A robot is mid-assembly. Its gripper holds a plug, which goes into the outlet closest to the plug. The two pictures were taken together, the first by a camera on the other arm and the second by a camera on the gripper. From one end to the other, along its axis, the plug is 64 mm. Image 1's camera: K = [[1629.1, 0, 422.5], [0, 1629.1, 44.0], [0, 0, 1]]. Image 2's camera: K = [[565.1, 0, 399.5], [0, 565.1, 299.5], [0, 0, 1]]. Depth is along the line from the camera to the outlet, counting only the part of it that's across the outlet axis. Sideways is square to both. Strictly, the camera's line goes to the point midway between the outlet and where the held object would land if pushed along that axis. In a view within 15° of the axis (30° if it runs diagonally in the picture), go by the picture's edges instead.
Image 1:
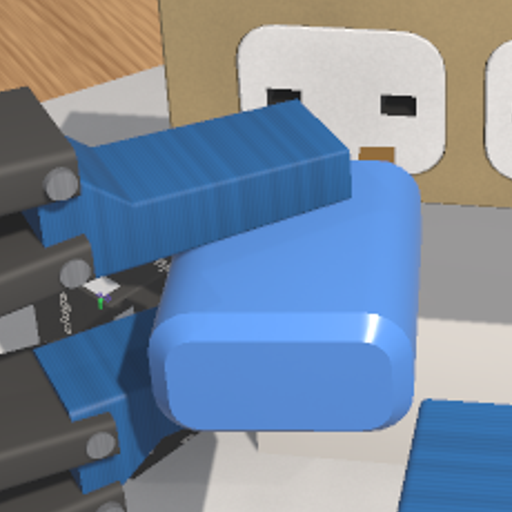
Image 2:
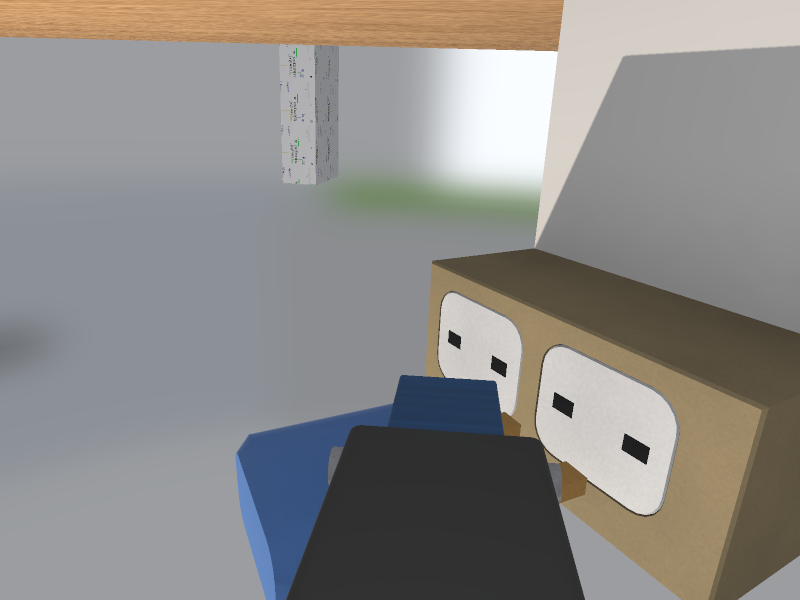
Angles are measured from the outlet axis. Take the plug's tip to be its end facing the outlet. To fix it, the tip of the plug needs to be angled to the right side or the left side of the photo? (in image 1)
It needs to be angled to the right side.

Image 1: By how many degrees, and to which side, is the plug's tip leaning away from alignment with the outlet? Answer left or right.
5 degrees, left

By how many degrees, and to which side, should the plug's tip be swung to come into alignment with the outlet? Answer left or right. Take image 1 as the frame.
5 degrees, right

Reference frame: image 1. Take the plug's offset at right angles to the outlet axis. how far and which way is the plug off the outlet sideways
1.2 mm left

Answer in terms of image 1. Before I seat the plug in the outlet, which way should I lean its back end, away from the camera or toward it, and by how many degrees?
Away from the camera, by 3 degrees.

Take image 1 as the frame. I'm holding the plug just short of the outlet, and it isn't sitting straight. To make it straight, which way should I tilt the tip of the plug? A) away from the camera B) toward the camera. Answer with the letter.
B

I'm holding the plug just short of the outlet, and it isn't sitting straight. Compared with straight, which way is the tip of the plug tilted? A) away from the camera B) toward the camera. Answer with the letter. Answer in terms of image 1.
A
